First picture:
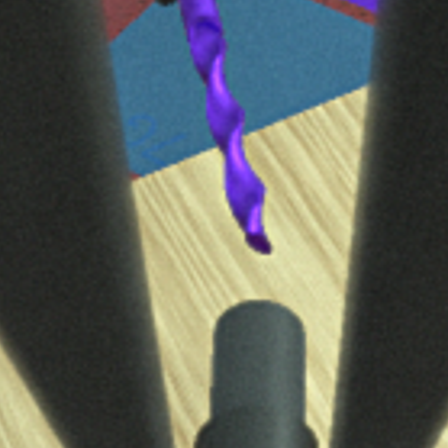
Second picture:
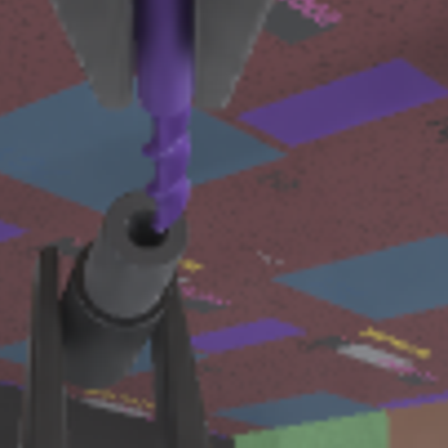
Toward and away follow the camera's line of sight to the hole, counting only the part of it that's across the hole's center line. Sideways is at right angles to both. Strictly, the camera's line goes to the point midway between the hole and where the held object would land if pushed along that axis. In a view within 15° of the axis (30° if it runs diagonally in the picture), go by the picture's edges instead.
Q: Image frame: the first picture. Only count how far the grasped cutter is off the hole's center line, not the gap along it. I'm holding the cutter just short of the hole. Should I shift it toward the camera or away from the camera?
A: I should shift it away from the camera.

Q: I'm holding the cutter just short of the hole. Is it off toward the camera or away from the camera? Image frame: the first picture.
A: It's off toward the camera.

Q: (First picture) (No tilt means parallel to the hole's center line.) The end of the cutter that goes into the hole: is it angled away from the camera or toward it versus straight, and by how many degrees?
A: Away from the camera, 5°

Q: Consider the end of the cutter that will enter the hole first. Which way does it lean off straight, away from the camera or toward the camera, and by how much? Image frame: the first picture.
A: Away from the camera, 5°

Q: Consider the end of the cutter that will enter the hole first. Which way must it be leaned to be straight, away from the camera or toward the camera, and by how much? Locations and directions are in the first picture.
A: Toward the camera, 5°

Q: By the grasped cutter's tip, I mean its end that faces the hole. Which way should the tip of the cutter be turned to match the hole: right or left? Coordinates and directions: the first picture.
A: Left

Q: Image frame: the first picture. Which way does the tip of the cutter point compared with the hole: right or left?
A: Right

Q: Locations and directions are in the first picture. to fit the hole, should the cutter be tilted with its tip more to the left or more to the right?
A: left
